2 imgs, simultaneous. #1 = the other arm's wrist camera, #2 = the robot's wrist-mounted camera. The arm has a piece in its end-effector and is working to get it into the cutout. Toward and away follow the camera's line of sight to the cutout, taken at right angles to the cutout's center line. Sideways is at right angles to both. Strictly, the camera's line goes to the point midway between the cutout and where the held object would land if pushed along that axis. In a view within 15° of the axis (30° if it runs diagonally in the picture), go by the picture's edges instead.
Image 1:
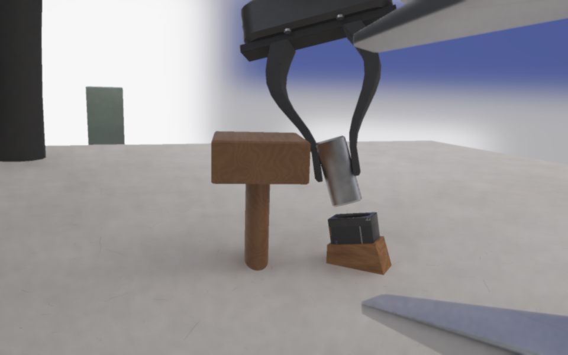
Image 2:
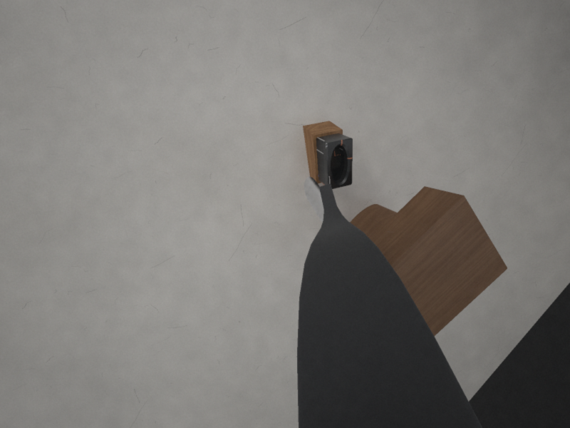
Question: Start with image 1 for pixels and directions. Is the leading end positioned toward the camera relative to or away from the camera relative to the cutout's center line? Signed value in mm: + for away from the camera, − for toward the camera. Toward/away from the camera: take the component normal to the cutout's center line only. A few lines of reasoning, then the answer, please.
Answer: Image 1: leading end at x=347, y=203, cutout at x=352, y=215
Image 2: leading end at x=311, y=190, cutout at x=340, y=165
Let g be the gap along the axis, d the offset away from image 1's camera, and s the offset to the right in image 1
s ≈ -1.8 mm
In image 1 it looks 7.4 mm out along the axis: 0.98 g + 0.2 d = 7.4
In image 2 it looks 18.2 mm across the axis (down is positive): 0.87 d - 0.49 s = 18.2
Solving: g = 3.5 mm, d = 19.9 mm
Answer: +19.9

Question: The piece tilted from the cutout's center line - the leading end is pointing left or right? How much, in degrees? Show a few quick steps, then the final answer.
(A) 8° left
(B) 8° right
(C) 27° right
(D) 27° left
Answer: Leading end at x=347, y=203
30 mm back along its center line: x=334, y=156
If it were straight, that would be at x=341, y=155
The difference has a component of 6.8 px left
At about 1.66 px/mm, that's 6.8 / 1.66 = 4.1 mm
Its tail end leans asin(4.1 / 30) = 8° that way, so its leading end points right
Answer: B

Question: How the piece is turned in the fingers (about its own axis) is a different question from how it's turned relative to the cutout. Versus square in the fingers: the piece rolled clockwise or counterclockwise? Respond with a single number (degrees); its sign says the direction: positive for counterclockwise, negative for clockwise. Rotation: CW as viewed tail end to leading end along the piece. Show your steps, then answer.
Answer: Across its leading end, its midline runs from x=334, y=206 to x=360, y=200
Square in the fingers, that would run from x=334, y=206 to x=360, y=200
So it's rolled about 0°
Answer: 0

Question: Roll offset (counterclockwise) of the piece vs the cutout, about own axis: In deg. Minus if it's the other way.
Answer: +14

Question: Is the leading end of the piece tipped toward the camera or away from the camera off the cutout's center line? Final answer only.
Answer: Toward

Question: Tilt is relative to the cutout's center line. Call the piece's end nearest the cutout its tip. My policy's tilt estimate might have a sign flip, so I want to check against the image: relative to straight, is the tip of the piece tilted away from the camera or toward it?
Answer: The tip is tilted toward the camera.
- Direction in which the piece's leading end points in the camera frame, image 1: [0.27, 0.96, 0.03]
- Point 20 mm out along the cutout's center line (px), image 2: x=360, y=178
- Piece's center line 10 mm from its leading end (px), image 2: x=318, y=201
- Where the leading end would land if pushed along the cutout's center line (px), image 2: x=309, y=188
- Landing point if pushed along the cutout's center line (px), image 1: x=348, y=209

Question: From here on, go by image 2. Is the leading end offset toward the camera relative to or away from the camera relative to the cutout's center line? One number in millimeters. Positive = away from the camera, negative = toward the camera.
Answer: -5.5

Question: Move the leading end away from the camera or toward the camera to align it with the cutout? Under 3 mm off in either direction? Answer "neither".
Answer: Away
